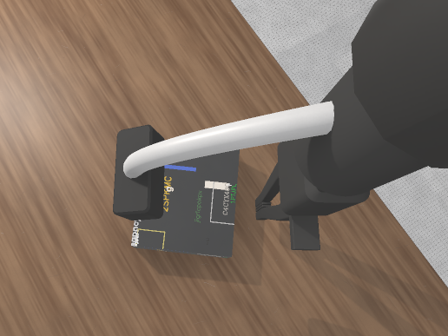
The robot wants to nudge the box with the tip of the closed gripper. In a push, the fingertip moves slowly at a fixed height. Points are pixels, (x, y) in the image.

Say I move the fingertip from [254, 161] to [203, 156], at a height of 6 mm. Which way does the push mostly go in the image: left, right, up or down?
left

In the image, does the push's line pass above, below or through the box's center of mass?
Above it

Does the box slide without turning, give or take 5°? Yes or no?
No
